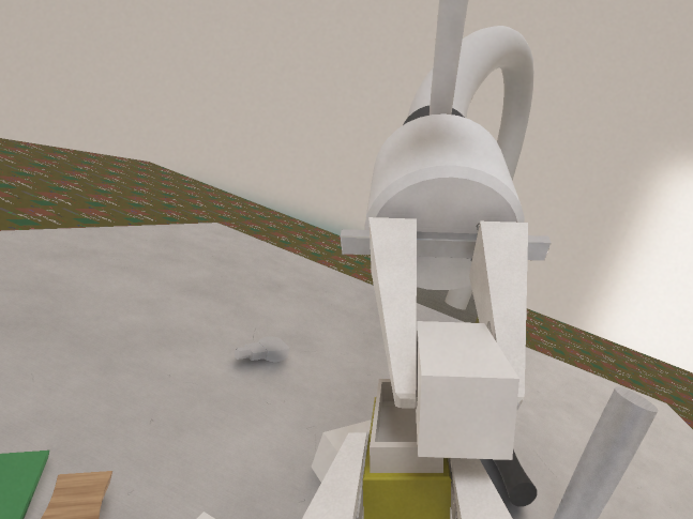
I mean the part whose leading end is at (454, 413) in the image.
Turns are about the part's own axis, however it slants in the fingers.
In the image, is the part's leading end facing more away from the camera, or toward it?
away
